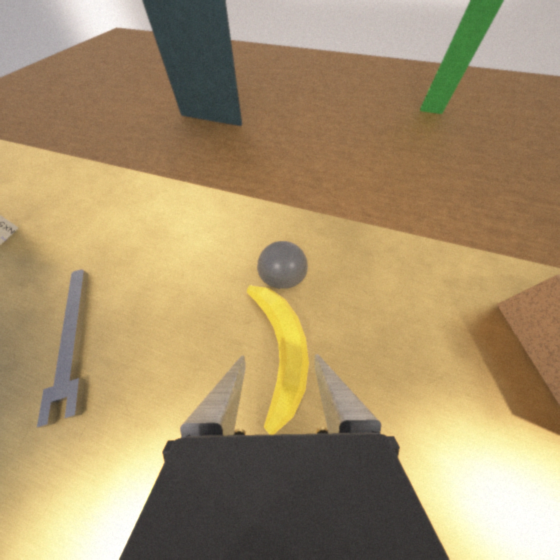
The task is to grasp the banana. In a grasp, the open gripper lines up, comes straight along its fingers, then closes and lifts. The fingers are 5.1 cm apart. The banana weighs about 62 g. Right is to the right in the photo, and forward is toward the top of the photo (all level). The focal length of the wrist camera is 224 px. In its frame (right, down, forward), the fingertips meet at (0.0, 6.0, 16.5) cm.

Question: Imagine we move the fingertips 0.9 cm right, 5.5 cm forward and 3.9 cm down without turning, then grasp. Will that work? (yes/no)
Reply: no
